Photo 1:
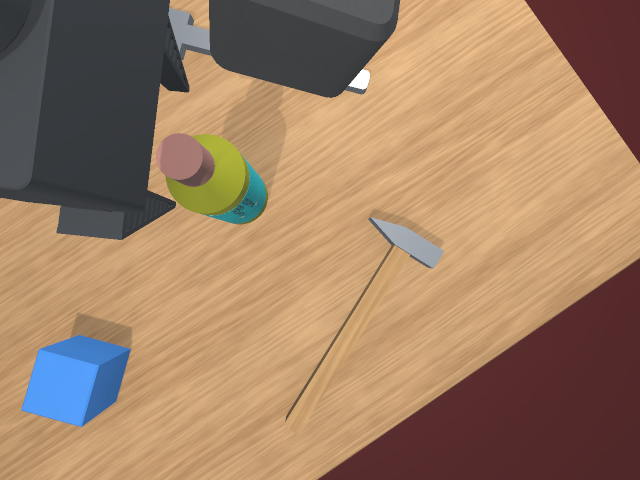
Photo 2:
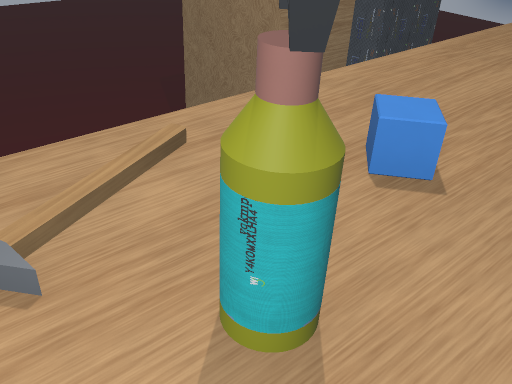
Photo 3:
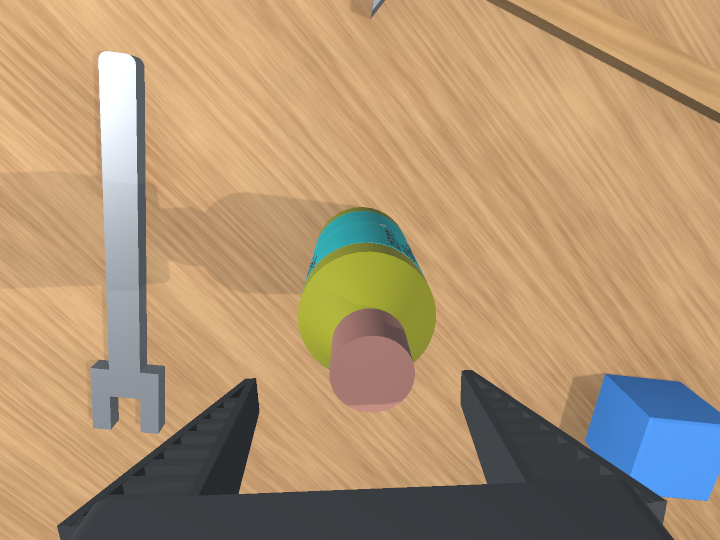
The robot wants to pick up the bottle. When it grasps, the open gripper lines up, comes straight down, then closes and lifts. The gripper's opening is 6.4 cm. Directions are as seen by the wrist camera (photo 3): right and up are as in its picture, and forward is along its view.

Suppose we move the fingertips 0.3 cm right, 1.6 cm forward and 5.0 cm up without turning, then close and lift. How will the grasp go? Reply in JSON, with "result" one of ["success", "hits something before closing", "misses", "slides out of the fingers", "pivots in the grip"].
{"result": "misses"}

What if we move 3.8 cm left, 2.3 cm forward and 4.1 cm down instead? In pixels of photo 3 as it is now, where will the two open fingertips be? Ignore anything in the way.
[166, 492] and [343, 485]

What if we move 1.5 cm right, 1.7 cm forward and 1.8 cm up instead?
[309, 331] and [492, 325]

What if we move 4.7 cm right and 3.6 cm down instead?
[406, 511] and [608, 502]

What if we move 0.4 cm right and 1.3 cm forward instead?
[278, 384] and [464, 377]

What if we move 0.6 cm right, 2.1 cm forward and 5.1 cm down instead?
[286, 522] and [463, 515]

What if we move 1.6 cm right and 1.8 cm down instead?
[308, 452] and [511, 444]

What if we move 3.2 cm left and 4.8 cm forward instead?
[204, 364] and [358, 358]

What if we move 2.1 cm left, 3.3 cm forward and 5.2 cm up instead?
[221, 236] and [388, 230]
